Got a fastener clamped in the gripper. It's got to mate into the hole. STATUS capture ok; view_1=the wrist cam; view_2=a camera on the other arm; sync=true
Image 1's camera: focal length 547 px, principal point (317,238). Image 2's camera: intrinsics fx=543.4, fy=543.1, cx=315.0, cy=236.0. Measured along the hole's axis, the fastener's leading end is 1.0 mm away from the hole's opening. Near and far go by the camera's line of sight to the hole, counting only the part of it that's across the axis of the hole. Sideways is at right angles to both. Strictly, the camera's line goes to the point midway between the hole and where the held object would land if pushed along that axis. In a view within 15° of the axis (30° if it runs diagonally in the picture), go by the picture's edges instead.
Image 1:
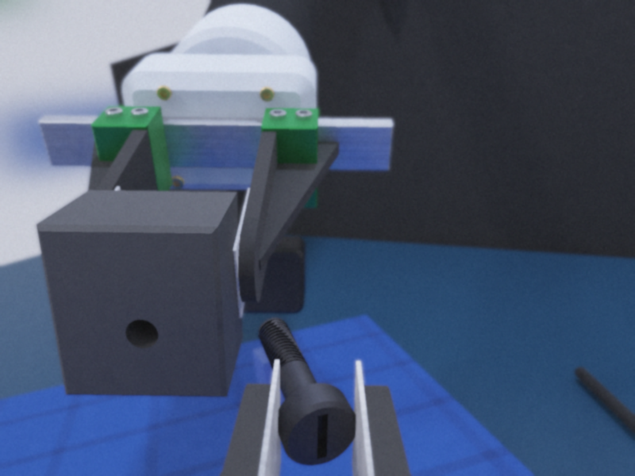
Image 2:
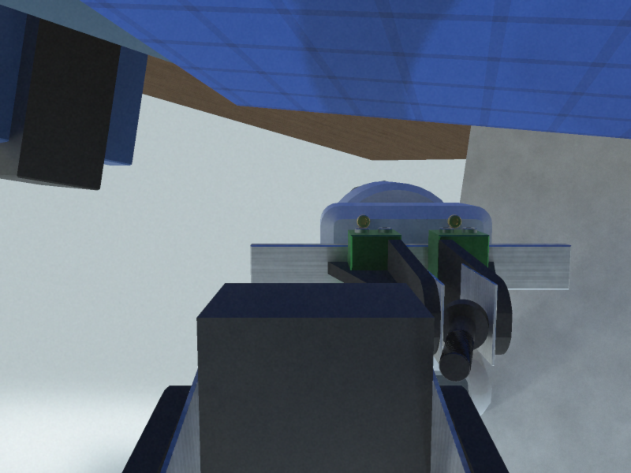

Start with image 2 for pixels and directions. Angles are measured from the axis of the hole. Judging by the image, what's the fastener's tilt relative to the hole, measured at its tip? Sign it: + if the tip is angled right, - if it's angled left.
-18.2°
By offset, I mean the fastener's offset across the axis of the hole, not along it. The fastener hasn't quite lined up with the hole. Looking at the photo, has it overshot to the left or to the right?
It has overshot to the right.
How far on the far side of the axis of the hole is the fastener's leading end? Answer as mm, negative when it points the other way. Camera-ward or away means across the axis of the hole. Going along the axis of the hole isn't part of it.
10.6
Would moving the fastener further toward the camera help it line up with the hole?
Yes
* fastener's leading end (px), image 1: (272,330)
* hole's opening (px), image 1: (141,334)
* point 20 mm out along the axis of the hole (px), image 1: (102,398)
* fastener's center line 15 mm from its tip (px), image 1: (294,377)
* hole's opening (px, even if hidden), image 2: (320,360)
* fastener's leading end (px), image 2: (454,367)
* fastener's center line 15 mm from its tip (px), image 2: (459,341)
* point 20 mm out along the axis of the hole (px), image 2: (319,330)
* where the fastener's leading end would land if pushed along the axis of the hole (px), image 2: (455,369)
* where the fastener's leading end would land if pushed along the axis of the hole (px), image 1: (273,327)
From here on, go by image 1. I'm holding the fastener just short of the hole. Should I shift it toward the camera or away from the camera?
I should shift it away from the camera.
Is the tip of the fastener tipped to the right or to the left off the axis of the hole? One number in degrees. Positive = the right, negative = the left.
-18.1
